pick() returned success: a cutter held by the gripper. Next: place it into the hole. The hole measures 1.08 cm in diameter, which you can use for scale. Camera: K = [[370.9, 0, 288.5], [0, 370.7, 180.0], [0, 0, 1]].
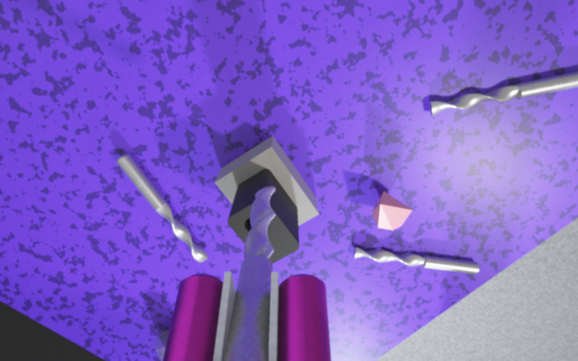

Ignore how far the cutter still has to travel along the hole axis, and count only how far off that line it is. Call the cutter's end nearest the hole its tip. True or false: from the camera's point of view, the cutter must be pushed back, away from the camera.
True
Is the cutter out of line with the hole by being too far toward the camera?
Yes
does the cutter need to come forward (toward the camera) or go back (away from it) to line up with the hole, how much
back, 38.7 mm
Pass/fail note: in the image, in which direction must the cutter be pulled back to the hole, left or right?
Left
